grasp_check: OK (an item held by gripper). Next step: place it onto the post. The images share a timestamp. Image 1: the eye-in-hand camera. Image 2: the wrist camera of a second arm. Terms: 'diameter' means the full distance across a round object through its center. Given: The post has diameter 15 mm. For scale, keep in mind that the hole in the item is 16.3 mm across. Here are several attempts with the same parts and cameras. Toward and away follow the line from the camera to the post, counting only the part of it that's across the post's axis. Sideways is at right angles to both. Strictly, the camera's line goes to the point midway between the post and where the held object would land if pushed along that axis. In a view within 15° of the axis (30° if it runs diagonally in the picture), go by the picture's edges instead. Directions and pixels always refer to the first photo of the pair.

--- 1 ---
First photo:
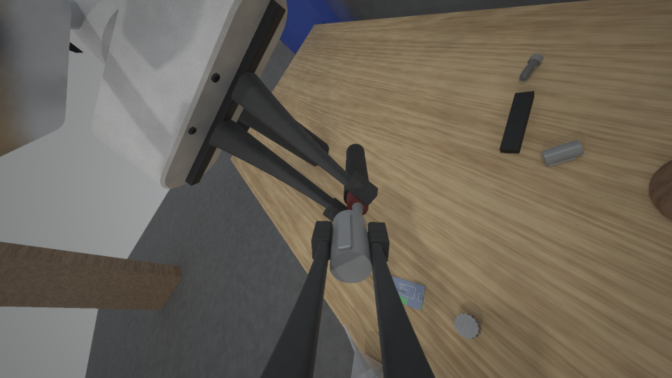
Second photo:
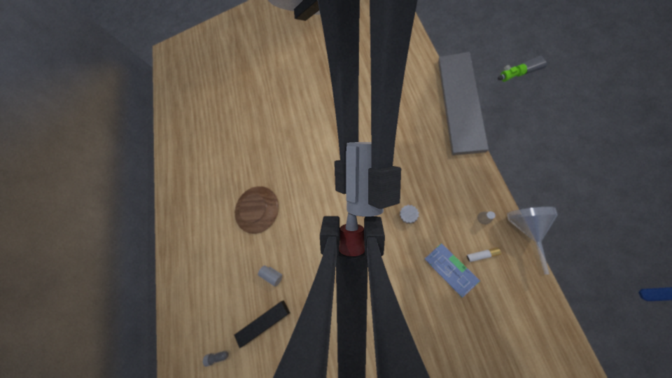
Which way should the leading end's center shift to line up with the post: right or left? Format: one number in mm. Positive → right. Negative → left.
5.3
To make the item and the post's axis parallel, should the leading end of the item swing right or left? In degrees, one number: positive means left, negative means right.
-1
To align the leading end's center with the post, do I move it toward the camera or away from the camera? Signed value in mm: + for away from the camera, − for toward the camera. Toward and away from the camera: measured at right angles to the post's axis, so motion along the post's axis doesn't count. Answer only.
-4.8

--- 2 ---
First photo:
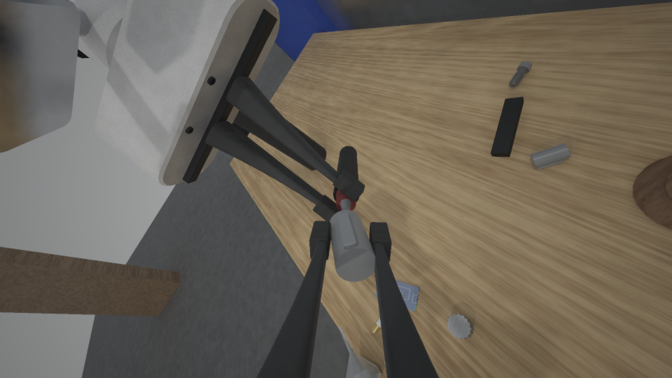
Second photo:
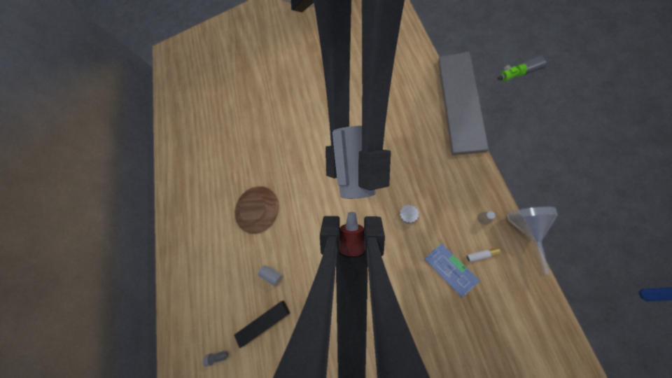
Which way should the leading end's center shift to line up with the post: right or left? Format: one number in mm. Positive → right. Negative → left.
-0.3
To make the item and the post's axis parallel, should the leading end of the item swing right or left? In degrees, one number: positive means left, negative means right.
-9
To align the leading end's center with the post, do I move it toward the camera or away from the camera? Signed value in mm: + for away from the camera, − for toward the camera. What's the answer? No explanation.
-4.2

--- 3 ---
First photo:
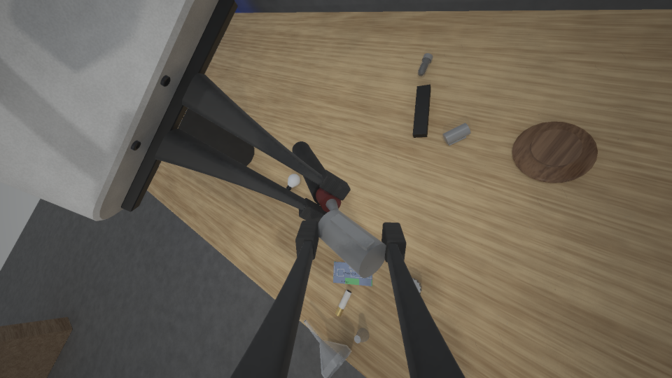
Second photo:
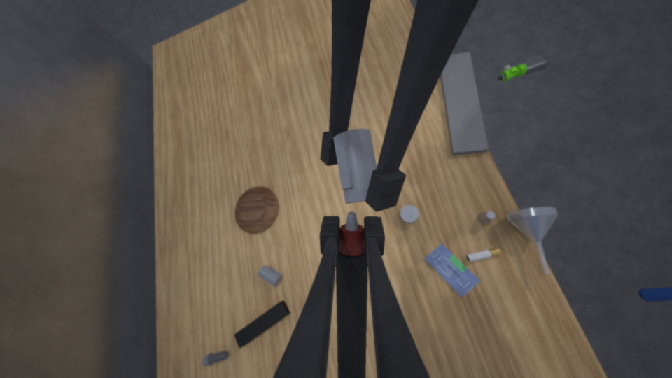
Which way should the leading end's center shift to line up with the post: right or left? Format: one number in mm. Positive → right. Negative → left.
6.7
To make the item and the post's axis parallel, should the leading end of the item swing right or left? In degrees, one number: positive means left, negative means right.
-18
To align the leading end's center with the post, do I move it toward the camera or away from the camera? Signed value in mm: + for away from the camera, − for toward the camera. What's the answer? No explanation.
-1.2

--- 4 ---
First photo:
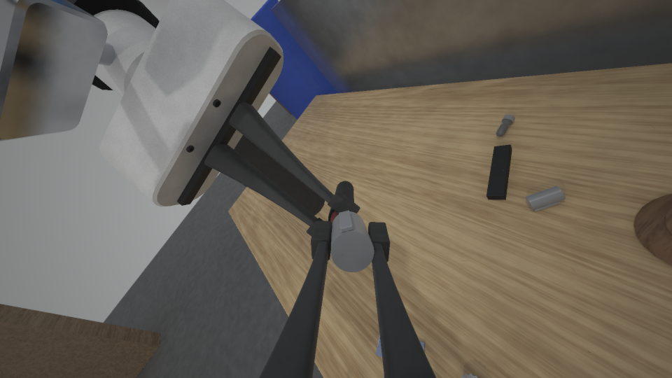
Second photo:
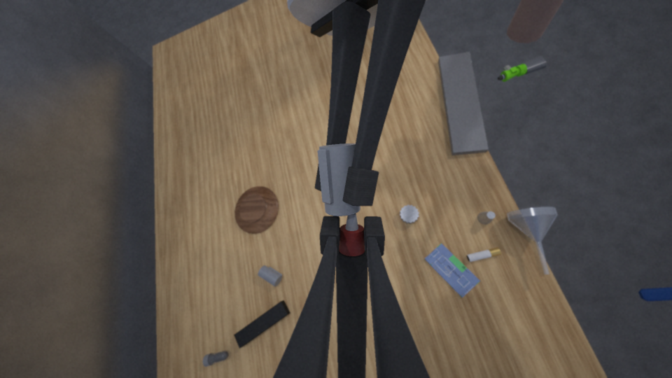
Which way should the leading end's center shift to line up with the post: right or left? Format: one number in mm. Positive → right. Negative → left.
-4.8
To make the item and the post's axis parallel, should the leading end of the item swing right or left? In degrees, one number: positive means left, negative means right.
-4
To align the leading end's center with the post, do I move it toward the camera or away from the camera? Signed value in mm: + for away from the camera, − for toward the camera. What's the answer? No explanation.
3.1
